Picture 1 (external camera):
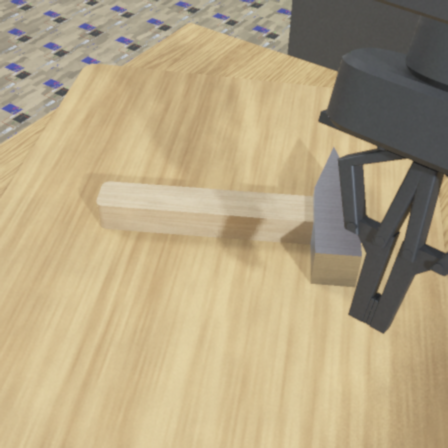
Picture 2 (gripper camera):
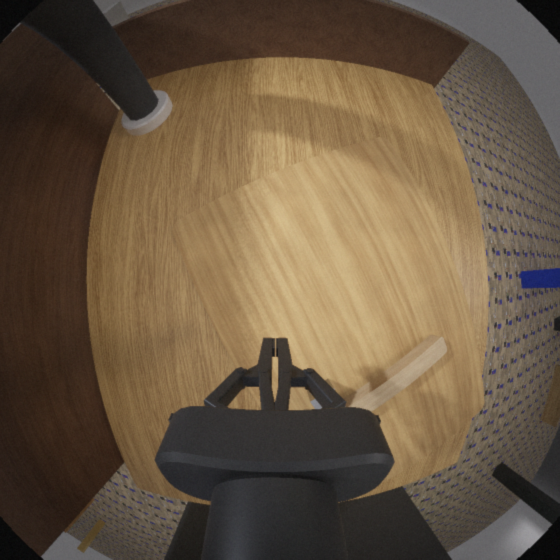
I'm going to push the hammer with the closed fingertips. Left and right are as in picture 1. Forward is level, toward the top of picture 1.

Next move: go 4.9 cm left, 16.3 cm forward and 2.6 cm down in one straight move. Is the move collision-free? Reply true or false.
true
